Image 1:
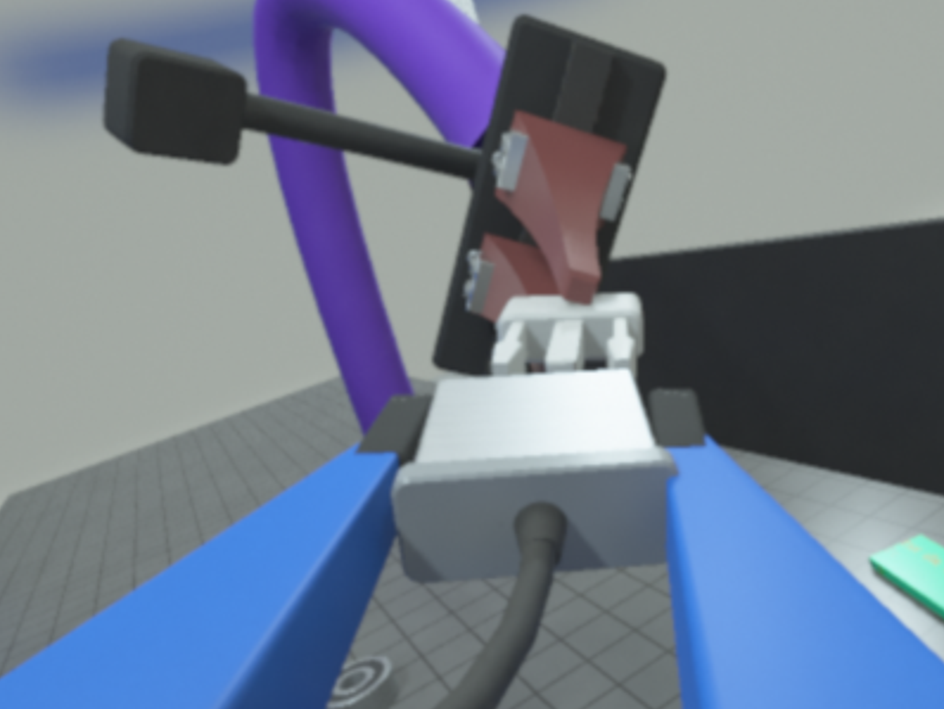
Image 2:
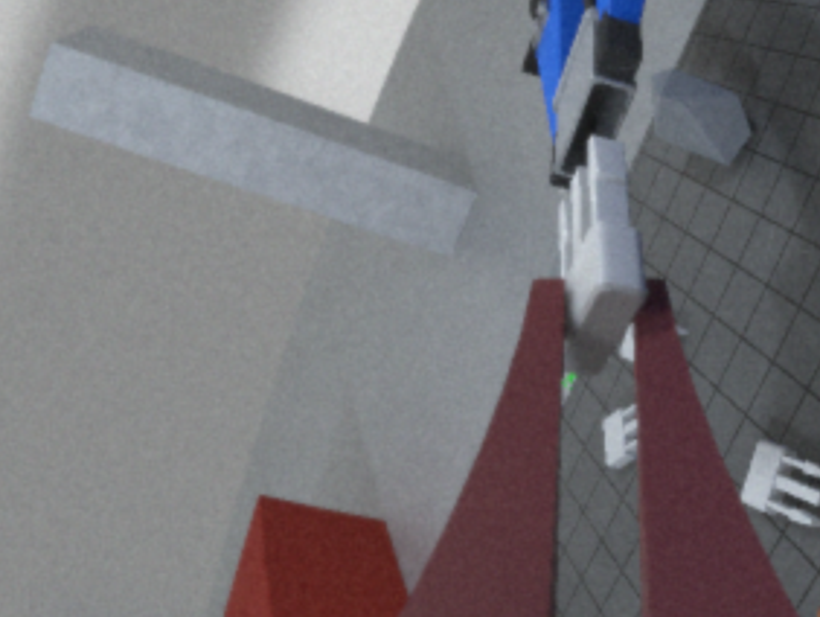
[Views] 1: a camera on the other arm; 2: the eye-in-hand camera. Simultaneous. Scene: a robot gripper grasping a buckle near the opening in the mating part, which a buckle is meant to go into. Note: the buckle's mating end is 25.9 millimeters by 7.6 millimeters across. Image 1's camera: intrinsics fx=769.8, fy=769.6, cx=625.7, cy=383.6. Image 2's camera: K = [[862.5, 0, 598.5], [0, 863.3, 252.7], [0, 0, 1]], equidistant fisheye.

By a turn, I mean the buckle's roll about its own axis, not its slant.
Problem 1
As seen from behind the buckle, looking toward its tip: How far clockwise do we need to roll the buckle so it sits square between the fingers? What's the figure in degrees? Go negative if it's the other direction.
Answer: -19
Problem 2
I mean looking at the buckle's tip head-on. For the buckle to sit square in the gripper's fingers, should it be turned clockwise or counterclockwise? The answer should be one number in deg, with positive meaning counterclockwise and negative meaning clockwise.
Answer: -19
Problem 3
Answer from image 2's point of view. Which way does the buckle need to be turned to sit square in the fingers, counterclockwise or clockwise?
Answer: counterclockwise
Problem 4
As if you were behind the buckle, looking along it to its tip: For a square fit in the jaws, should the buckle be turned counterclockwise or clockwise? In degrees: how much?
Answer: counterclockwise, 19°
